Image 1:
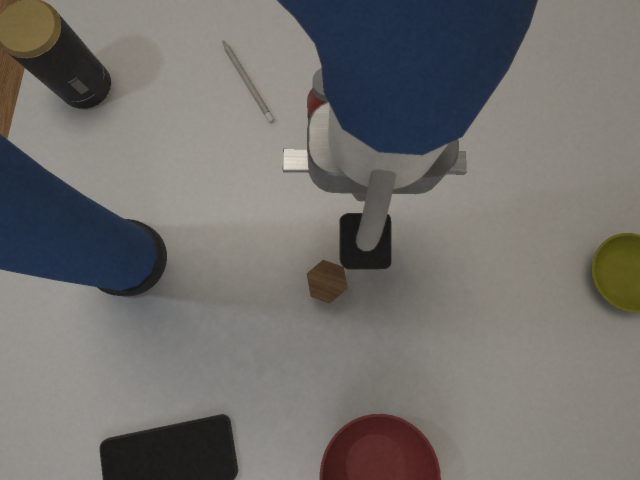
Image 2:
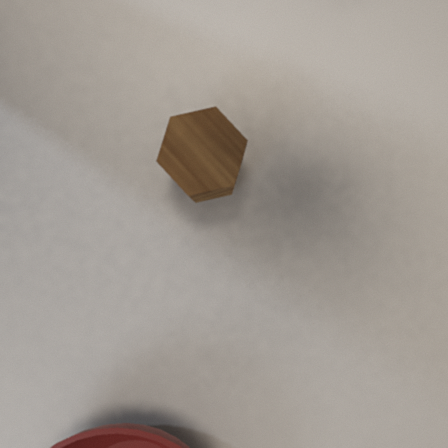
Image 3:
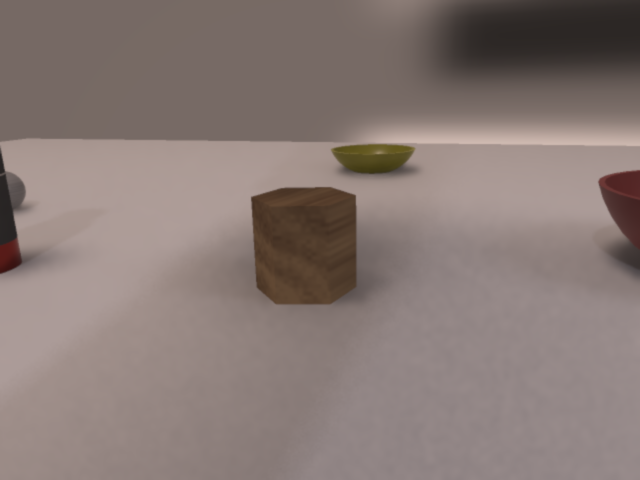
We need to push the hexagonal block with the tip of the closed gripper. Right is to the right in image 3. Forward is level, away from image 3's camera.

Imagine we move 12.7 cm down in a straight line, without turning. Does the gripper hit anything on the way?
No
